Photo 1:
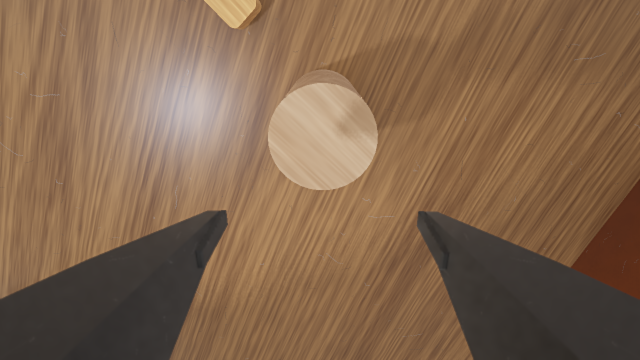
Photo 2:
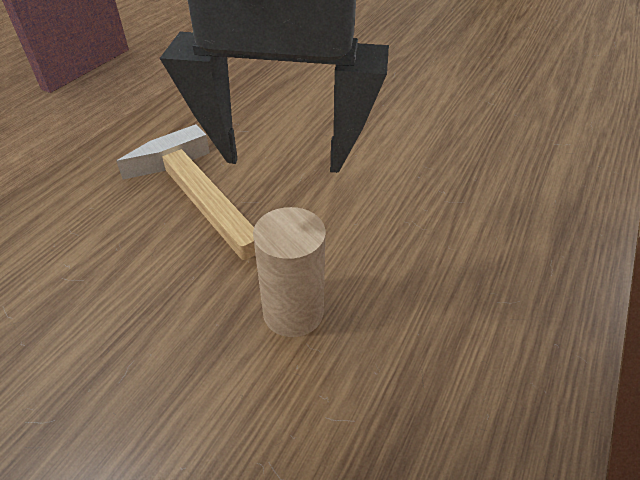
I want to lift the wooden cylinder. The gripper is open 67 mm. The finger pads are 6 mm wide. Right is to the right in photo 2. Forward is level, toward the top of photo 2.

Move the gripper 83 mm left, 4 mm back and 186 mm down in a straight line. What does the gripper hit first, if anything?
The wooden cylinder
